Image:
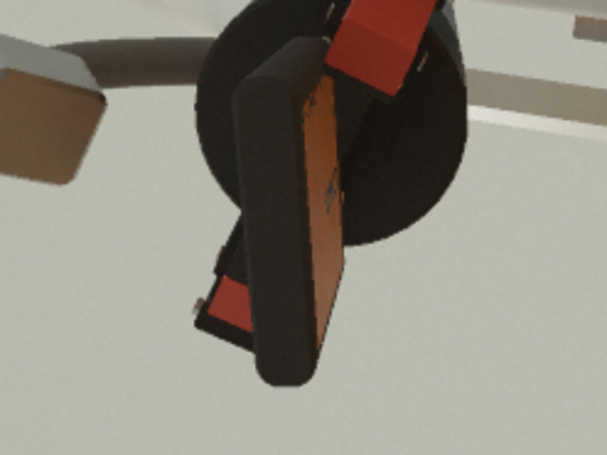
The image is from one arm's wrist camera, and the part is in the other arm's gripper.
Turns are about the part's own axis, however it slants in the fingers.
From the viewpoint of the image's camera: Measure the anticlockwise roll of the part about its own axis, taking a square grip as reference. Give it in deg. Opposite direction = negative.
28
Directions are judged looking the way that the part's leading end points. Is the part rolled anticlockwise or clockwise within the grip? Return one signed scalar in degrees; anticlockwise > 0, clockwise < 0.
-28
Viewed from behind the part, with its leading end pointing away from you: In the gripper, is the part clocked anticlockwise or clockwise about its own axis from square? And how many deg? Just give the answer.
Clockwise, 28°
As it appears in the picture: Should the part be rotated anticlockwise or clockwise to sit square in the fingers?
Clockwise
